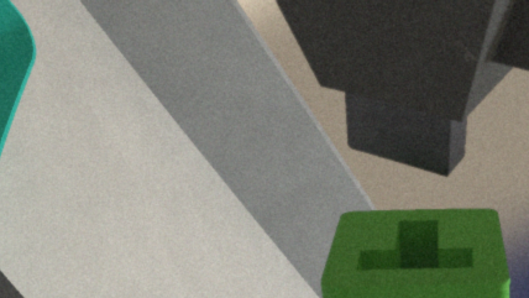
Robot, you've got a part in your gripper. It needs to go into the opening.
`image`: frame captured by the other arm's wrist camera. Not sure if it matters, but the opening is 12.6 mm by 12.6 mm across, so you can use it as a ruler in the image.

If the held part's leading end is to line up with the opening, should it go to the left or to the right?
Left
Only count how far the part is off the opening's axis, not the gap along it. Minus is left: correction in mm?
-1.1 mm
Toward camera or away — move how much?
1.1 mm toward the camera.
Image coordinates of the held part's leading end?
(422,136)
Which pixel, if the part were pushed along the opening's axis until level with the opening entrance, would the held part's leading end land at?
(426,238)
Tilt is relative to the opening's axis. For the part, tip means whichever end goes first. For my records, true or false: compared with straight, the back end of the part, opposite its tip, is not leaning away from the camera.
True
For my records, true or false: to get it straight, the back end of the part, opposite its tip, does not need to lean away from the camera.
False
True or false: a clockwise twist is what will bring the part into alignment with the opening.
False
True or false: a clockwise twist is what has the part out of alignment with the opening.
True
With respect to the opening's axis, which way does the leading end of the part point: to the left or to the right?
Left
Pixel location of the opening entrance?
(416,243)
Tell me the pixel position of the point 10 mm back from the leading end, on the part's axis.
(424,54)
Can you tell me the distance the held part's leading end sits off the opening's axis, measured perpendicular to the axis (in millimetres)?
1.5
